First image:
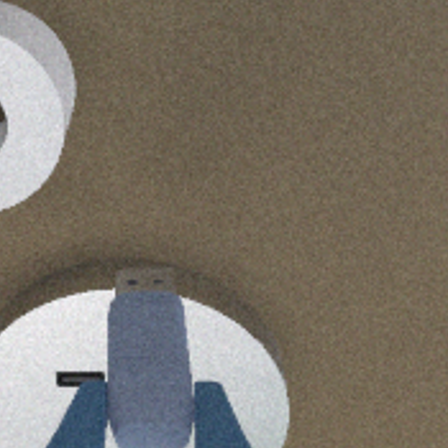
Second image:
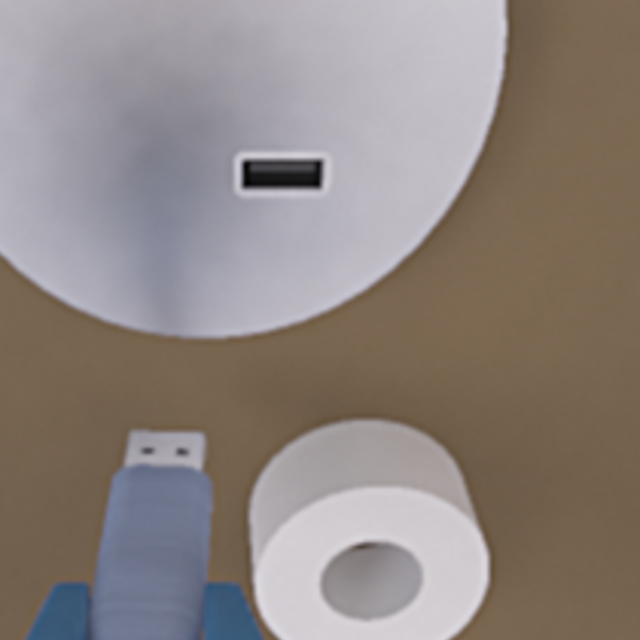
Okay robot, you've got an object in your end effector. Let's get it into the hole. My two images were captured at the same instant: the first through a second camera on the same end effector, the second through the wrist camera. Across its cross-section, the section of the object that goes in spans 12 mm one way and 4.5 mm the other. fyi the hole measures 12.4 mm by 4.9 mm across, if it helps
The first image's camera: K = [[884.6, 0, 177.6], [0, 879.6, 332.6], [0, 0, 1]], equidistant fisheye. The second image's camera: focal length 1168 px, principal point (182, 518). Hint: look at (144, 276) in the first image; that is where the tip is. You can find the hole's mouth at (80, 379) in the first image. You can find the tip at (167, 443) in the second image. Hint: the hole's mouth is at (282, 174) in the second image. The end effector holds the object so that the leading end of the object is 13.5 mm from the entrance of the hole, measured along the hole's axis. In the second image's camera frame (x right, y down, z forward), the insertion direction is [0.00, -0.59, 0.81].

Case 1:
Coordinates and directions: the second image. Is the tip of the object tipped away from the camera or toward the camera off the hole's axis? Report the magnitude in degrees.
0°
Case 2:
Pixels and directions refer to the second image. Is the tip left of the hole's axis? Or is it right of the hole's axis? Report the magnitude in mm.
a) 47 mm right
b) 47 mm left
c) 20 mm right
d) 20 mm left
d
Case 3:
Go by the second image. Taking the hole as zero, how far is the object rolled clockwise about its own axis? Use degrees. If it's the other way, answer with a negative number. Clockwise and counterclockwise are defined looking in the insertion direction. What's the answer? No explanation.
0
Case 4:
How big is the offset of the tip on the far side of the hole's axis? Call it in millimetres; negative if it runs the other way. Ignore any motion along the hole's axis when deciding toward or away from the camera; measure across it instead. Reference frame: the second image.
37
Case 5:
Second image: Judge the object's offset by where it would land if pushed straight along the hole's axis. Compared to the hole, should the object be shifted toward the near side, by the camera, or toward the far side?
Toward the near side, 37 mm.
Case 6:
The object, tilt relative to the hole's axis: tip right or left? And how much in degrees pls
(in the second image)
right, 3°
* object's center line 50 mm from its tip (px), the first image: (152, 437)
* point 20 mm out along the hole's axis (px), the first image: (73, 433)
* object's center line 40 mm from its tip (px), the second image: (147, 608)
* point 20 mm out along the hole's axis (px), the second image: (292, 227)
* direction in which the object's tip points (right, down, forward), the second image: [0.06, -0.60, 0.80]
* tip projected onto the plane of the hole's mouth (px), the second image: (168, 400)
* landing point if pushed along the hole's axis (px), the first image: (146, 244)
